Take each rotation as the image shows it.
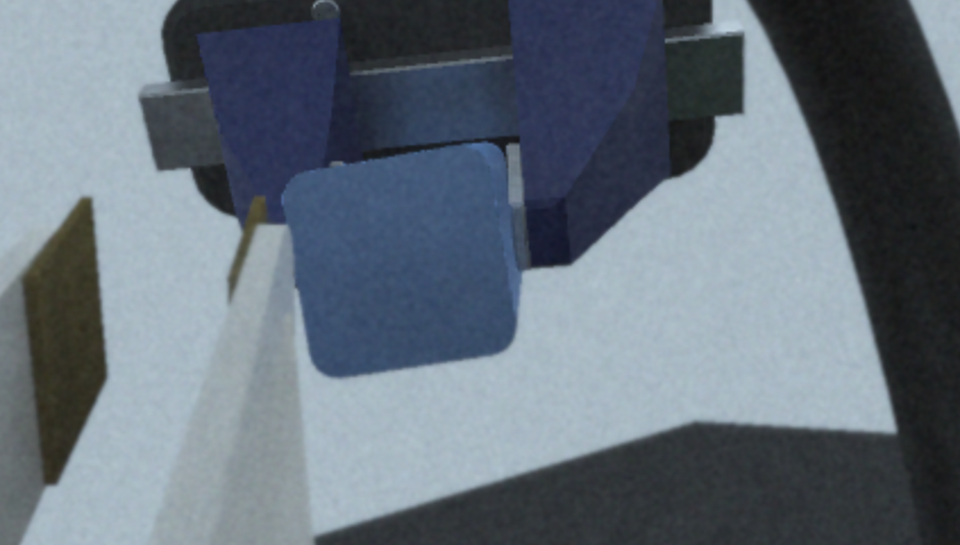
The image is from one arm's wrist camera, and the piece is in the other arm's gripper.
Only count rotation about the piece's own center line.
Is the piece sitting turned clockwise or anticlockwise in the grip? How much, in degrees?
anticlockwise, 4°
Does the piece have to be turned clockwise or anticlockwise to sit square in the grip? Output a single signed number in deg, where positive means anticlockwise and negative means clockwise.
-4
